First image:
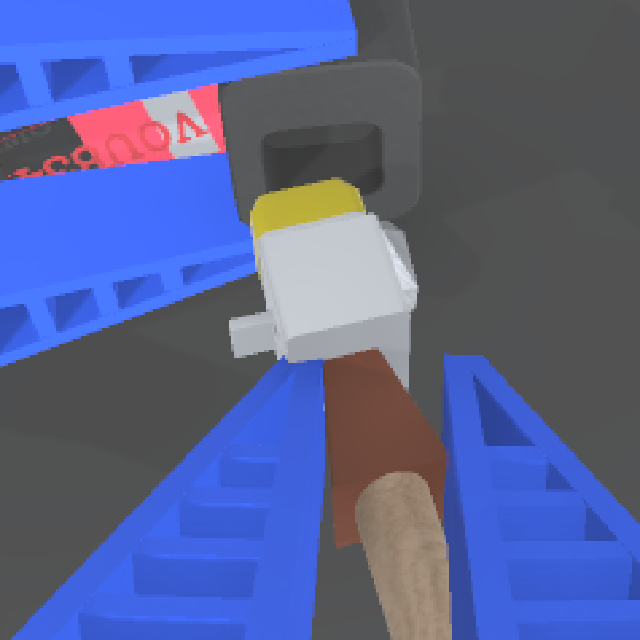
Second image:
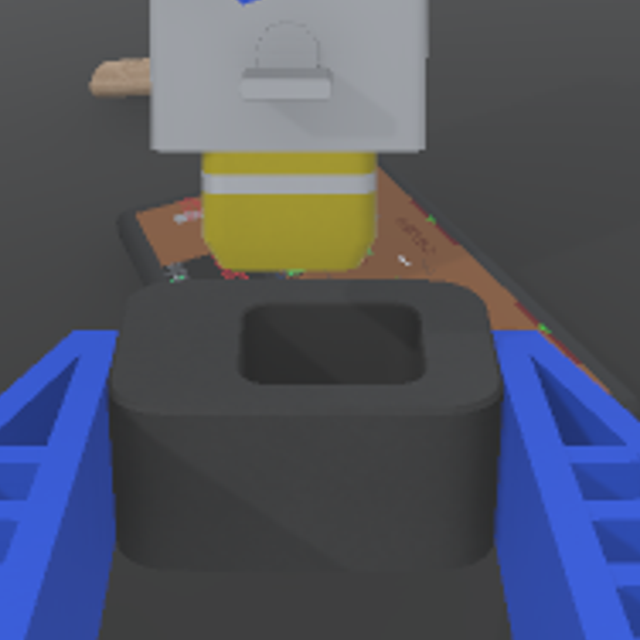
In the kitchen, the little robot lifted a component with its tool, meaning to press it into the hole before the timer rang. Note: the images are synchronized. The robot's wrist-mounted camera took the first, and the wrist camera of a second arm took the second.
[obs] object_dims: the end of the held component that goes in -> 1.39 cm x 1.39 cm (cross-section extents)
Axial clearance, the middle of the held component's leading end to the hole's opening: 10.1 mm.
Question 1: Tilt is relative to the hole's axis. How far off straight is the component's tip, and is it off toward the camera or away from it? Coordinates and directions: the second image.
8.9°, toward the camera

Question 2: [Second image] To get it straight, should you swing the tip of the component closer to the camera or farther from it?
farther

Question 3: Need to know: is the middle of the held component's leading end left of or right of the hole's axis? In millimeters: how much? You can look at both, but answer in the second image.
3.5 mm left

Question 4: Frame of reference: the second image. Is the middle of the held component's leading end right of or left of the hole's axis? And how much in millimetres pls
3.5 mm left

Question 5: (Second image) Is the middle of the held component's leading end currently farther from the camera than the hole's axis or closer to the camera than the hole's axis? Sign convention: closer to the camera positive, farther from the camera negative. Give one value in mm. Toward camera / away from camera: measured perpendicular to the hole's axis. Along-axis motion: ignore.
+3.5

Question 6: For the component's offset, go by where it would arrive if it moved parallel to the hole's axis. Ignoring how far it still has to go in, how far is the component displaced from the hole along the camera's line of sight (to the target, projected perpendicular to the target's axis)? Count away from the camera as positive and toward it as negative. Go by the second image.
-3.5 mm

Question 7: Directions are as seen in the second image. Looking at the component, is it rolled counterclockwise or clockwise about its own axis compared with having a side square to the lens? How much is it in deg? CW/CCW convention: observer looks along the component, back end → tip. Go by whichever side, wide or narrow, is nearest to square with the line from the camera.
1.6° clockwise

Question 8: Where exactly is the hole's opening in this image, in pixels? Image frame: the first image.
(322, 165)

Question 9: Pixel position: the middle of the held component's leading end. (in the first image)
(301, 213)

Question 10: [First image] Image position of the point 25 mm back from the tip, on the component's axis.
(352, 379)

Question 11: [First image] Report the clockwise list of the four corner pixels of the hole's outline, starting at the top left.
(258, 134), (380, 121), (382, 194), (268, 206)

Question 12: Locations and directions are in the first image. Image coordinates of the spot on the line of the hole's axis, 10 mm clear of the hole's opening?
(330, 225)

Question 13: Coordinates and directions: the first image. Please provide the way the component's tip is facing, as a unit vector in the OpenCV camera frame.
[-0.28, -0.80, 0.52]

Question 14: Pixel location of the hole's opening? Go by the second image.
(331, 340)

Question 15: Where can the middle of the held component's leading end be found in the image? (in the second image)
(291, 251)

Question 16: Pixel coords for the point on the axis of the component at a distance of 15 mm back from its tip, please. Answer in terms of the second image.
(290, 74)

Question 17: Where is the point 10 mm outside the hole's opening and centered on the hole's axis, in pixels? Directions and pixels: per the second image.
(332, 236)

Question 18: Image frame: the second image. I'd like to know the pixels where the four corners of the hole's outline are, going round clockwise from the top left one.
(244, 302), (415, 302), (426, 383), (238, 383)

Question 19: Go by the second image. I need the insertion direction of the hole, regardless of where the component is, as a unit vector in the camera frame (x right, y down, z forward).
[0.00, 0.92, 0.39]

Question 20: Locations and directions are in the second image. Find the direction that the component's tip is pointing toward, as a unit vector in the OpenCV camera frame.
[0.00, 0.97, 0.24]

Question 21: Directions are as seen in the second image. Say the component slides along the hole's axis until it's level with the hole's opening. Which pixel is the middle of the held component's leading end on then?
(291, 359)

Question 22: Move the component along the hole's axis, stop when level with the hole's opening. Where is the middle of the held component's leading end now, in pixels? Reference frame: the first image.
(295, 151)
